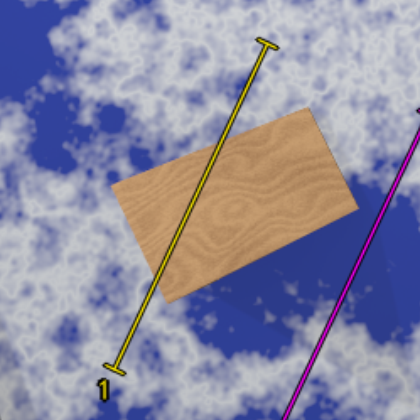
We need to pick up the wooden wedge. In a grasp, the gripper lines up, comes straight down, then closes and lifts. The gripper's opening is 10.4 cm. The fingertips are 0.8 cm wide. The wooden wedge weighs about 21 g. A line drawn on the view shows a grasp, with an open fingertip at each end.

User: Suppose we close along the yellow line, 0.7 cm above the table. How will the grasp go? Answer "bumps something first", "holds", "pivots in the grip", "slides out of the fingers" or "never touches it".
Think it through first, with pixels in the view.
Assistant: Open fingertips: (114, 369) and (267, 43)
Way in: clear.
The fingers overlap it by 2.8 cm from their tips.
They meet a corner or a slope.
That's too steep for friction to hold.
Answer: slides out of the fingers
